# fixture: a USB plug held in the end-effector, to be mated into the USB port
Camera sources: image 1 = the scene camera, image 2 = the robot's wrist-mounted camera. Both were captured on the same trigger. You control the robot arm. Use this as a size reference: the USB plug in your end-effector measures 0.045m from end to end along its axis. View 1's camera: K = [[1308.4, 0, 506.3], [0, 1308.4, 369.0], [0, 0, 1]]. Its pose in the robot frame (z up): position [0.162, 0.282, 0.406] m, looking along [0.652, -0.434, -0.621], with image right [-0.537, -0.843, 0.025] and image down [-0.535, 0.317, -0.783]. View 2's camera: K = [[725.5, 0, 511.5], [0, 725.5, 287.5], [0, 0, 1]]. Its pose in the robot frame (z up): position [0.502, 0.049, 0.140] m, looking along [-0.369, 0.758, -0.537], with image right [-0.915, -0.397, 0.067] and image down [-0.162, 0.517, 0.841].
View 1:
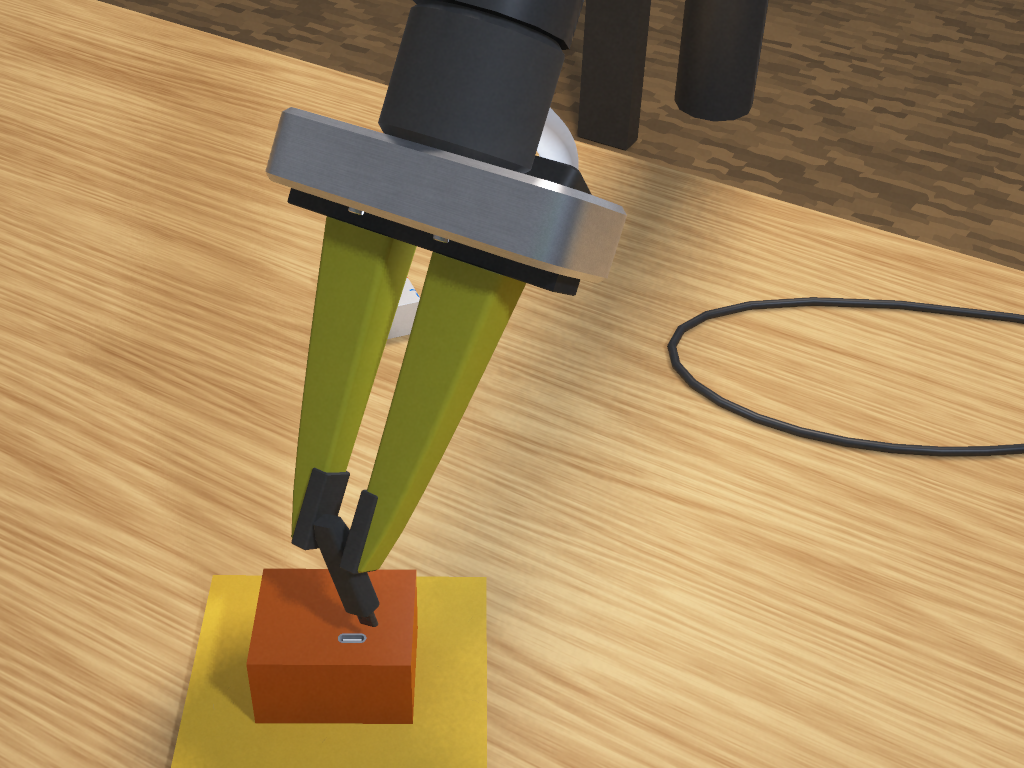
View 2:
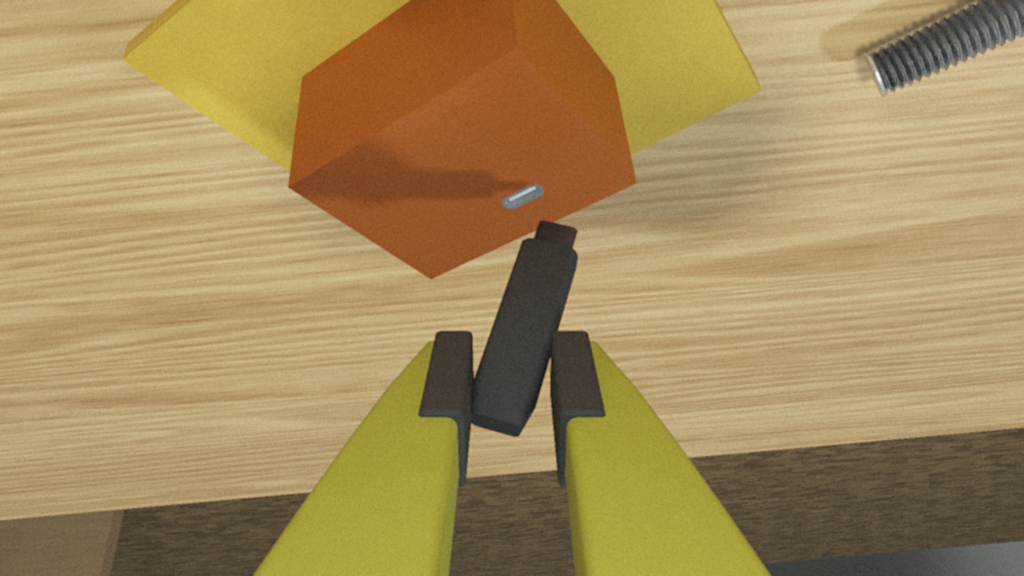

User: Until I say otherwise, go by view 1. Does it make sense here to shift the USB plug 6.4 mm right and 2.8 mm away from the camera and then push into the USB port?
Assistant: No. That move goes the wrong way. Swing the USB plug's back end 15° right and 13° towards the camera, pivoting on its tip. Twist it 35° counterclockwise, as seen from its back end. Move the USB plug 6.4 mm left and 2.8 mm away from the camera. Then push it straight in.
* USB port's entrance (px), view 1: (352, 638)
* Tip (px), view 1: (369, 623)
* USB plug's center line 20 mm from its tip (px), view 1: (351, 579)
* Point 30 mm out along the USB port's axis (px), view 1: (347, 580)
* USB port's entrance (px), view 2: (522, 196)
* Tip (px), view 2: (558, 226)
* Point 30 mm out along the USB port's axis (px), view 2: (534, 316)
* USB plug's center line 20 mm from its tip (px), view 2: (532, 306)
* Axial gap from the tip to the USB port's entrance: 10.2 mm
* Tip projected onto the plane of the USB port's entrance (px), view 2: (553, 188)
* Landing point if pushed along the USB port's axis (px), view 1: (370, 642)
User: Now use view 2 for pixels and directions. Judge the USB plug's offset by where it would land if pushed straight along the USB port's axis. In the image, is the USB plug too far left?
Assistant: No
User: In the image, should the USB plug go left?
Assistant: Yes
